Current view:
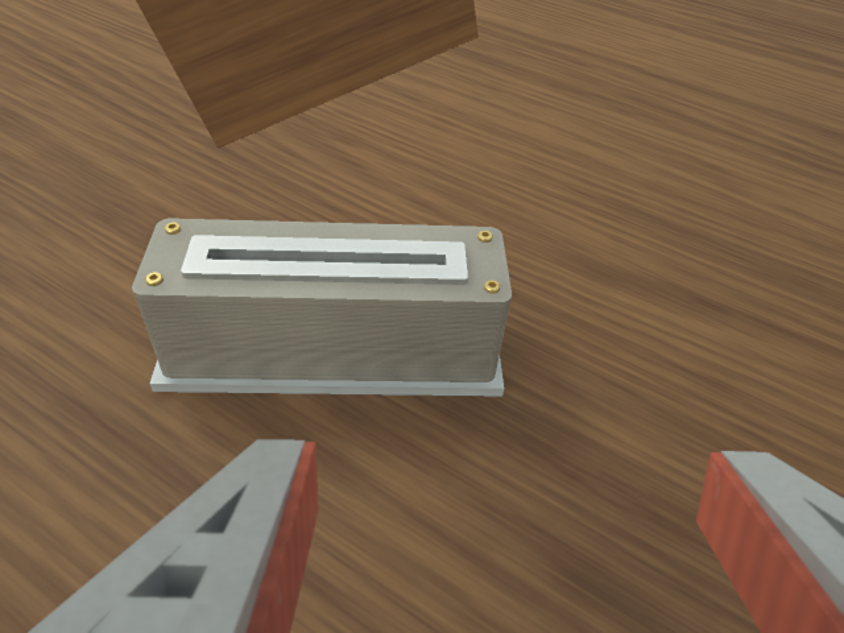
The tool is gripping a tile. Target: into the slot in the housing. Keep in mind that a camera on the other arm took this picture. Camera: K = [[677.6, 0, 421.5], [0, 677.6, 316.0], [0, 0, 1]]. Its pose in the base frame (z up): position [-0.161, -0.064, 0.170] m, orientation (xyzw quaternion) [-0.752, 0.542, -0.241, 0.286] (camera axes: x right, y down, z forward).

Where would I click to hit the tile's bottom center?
(348, 88)

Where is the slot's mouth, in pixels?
(327, 256)

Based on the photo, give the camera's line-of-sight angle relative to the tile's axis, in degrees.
56.3°

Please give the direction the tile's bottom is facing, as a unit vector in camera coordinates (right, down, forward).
[0.18, 0.57, 0.80]

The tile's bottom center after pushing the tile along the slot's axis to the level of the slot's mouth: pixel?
(353, 252)

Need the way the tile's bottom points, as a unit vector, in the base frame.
[0.21, -0.18, -0.96]

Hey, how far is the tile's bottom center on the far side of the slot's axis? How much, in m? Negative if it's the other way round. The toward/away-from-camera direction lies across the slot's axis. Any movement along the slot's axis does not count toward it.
0.002

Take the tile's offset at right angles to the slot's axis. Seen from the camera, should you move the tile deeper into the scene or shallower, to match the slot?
Shallower

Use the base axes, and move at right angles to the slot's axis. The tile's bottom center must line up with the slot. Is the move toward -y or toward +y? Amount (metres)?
+y, 0.006 m

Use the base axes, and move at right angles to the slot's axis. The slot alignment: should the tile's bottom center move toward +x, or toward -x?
-x

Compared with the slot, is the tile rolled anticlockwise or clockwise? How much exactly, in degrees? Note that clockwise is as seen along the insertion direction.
anticlockwise, 21.2°

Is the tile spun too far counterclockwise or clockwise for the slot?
Counterclockwise

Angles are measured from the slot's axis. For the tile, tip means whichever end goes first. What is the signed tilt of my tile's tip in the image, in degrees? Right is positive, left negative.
14.5°

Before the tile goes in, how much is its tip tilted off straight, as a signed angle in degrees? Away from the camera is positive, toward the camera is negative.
+6.9°

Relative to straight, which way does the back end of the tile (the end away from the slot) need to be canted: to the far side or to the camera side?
Far side
